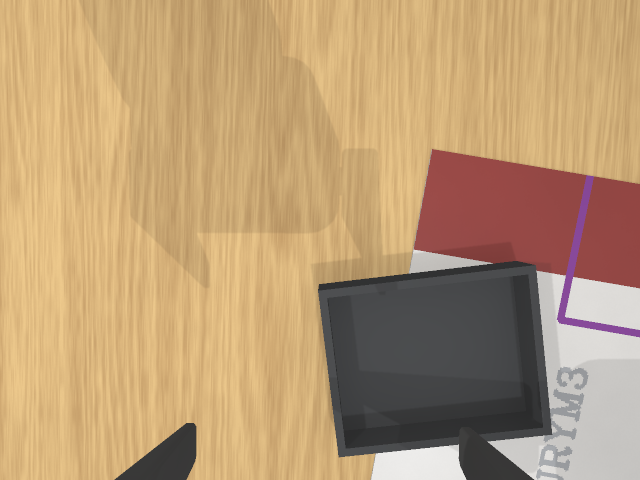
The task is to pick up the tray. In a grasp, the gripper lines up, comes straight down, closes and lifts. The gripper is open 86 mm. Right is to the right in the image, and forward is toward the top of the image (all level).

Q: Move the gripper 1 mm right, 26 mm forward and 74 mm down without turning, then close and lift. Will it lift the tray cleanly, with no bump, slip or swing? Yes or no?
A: Yes

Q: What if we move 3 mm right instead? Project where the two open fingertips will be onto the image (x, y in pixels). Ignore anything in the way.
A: (204, 440) and (467, 444)
